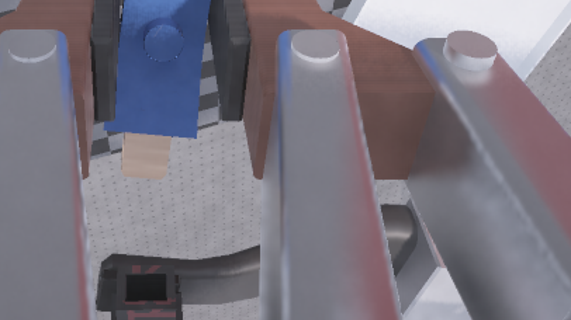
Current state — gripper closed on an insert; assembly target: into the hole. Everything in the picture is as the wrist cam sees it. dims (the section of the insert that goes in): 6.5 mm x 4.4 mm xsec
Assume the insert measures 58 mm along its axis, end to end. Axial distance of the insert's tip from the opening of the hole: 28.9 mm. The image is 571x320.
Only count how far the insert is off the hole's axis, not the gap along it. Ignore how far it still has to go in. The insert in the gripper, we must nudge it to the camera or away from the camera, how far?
To the camera, 1 mm.
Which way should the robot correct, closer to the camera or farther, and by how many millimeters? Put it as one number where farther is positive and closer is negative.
-1 mm
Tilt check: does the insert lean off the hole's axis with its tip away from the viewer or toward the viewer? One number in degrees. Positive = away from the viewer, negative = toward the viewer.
-16
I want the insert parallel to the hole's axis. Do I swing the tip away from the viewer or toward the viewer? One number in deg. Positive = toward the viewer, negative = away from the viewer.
-16
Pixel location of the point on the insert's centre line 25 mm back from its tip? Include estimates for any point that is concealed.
(163, 12)
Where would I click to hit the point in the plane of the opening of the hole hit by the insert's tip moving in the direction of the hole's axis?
(145, 279)
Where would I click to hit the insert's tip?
(142, 170)
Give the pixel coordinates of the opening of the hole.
(145, 286)
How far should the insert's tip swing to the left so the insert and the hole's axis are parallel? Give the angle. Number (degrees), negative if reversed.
-8
